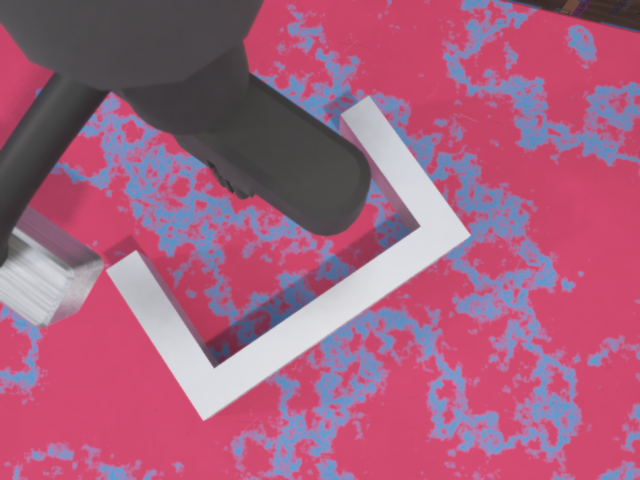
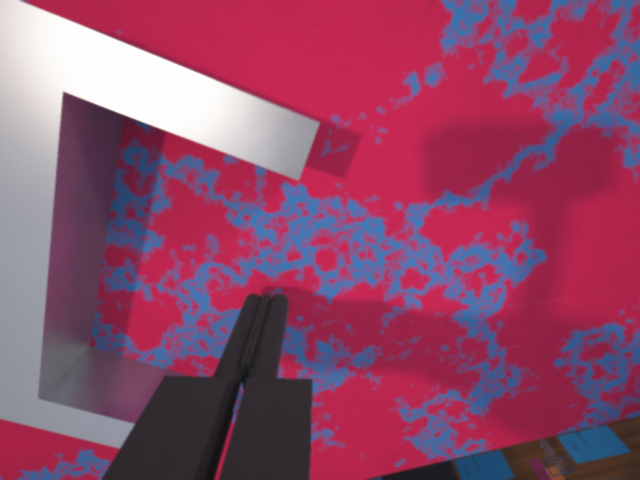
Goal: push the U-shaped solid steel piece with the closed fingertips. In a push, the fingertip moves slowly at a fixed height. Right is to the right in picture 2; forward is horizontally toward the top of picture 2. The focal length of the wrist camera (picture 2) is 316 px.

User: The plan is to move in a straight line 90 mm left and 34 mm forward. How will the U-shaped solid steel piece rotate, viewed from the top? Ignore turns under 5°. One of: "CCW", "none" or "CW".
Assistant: none

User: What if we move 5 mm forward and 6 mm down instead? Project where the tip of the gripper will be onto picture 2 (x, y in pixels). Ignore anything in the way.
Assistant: [268, 287]
